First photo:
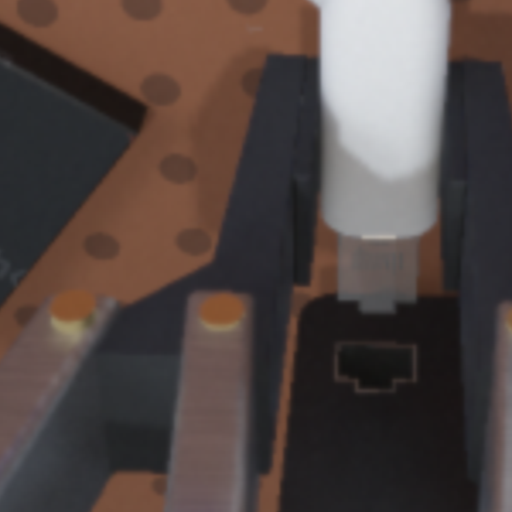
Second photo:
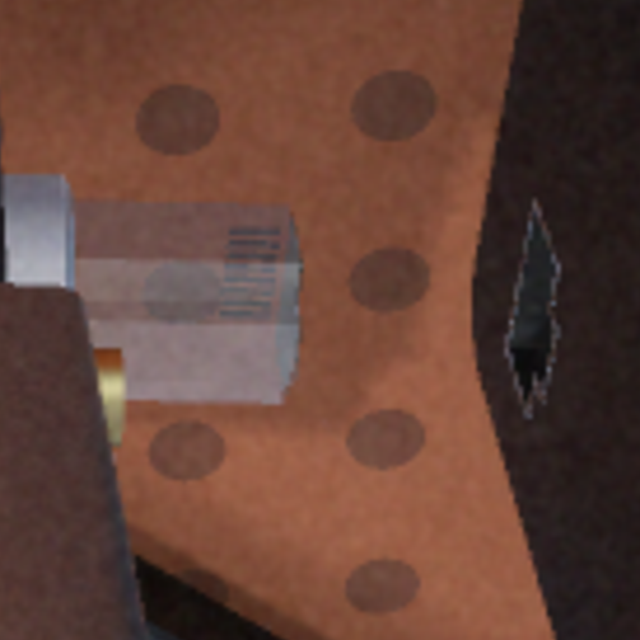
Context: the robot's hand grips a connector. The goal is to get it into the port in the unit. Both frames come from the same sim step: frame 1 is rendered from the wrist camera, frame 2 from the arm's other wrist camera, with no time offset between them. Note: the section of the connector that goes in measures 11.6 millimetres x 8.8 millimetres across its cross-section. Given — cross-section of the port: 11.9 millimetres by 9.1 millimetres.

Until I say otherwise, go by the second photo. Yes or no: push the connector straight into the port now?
Yes. It's lined up and straight, so guide it straight in.
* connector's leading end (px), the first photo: [377, 287]
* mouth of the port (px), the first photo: [375, 362]
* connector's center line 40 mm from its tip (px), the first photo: [383, 69]
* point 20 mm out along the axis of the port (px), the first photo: [378, 268]
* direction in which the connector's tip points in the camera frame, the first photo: [-0.03, 0.85, 0.53]
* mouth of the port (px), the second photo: [531, 309]
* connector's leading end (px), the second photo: [288, 304]
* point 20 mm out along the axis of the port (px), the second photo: [234, 301]
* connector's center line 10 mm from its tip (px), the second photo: [140, 301]
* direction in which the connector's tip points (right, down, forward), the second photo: [1.00, 0.02, 0.01]
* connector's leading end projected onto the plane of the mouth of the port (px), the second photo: [532, 310]
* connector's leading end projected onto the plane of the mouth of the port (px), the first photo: [375, 362]
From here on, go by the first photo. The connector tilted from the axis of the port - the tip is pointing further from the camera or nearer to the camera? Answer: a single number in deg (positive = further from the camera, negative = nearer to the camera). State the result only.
0
